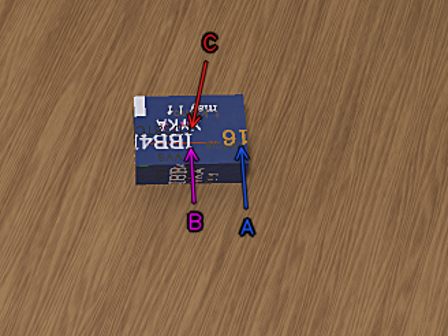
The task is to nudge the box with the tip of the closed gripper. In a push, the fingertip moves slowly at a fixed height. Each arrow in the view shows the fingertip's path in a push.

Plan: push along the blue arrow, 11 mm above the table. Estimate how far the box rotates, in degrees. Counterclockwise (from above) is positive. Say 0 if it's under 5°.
41
